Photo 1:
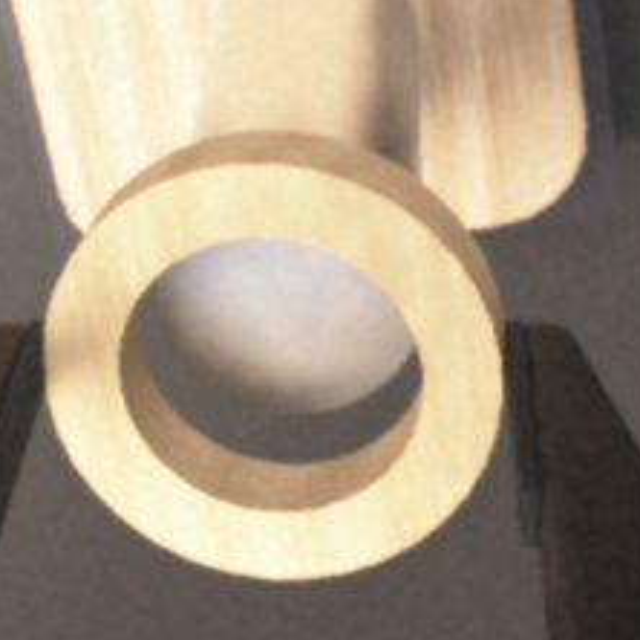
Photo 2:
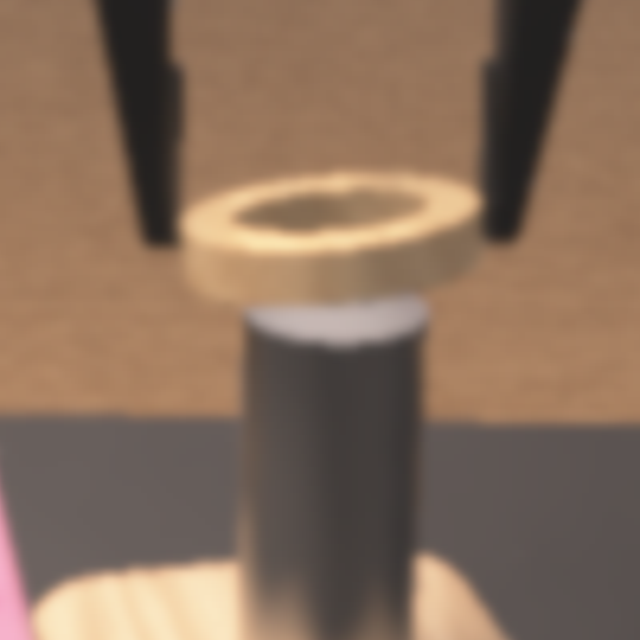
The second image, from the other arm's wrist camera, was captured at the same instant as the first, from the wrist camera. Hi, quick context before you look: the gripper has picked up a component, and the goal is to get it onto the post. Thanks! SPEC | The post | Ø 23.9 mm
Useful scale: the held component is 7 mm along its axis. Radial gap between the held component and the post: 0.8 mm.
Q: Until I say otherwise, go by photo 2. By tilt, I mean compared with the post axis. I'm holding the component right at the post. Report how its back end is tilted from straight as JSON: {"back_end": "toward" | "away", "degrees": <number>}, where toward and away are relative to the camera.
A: {"back_end": "away", "degrees": 4}
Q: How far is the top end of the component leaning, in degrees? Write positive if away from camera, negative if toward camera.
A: +4°
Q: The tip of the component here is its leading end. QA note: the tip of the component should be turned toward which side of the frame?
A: Left
